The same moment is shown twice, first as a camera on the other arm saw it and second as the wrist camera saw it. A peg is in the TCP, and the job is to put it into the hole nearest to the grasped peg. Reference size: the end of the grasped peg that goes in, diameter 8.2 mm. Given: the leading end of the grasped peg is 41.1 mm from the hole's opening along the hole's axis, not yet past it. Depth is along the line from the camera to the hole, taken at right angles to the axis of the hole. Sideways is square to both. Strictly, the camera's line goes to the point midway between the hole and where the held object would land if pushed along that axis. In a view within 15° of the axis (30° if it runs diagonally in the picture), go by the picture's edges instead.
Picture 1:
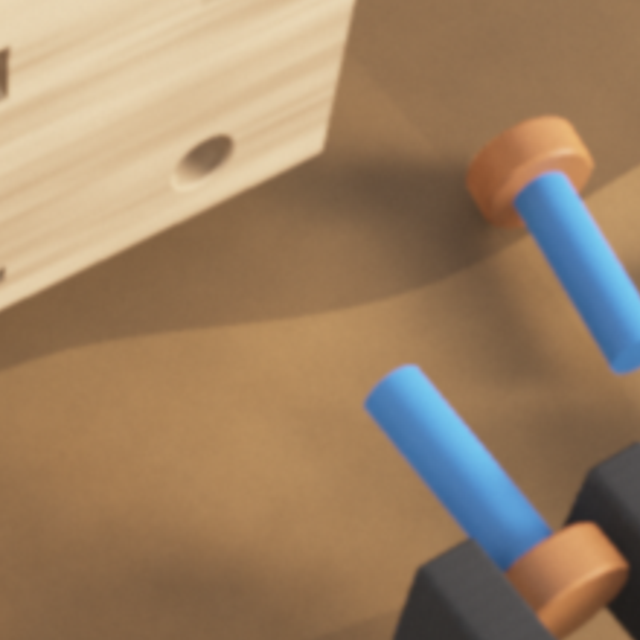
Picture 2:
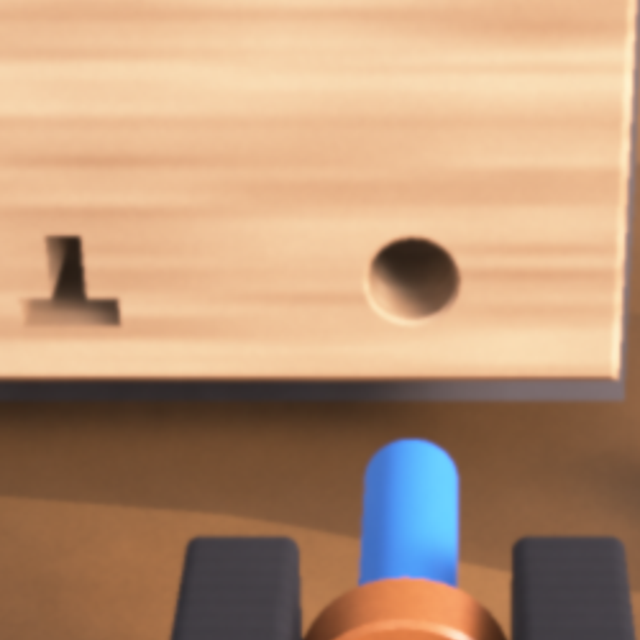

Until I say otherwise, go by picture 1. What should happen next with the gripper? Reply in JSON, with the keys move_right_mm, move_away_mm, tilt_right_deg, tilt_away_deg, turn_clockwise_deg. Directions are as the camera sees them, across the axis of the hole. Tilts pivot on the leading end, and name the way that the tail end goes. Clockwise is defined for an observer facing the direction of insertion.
{"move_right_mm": -0.3, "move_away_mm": -0.3, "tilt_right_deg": 0, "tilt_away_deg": 0, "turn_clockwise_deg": 0}
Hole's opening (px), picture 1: [203, 162]
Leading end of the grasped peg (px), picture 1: [390, 388]
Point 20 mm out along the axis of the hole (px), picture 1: [290, 269]
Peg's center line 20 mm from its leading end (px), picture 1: [488, 508]
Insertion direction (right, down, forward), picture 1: [-0.54, -0.73, 0.41]
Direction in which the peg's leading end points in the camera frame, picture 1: [-0.54, -0.73, 0.42]
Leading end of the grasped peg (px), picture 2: [410, 480]
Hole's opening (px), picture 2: [411, 281]
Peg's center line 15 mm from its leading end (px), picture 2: [408, 568]
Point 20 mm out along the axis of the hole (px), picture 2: [409, 370]
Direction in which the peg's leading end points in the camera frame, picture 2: [0.00, -0.56, 0.83]
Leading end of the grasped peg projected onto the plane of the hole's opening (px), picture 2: [415, 282]
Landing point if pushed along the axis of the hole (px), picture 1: [205, 162]
